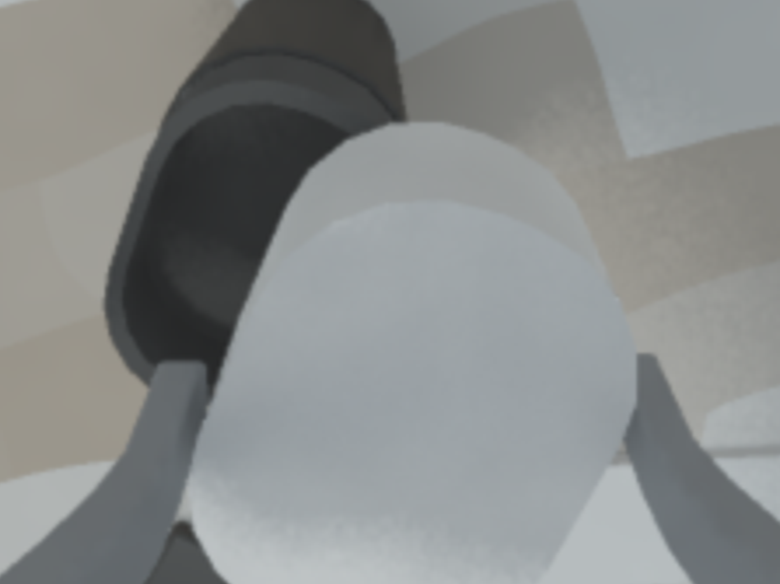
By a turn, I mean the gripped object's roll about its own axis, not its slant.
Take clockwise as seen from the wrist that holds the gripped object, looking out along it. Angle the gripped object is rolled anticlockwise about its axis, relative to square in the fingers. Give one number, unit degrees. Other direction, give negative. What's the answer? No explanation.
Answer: -24
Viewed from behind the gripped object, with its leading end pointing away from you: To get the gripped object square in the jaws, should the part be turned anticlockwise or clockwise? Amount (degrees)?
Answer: Anticlockwise, 24 deg
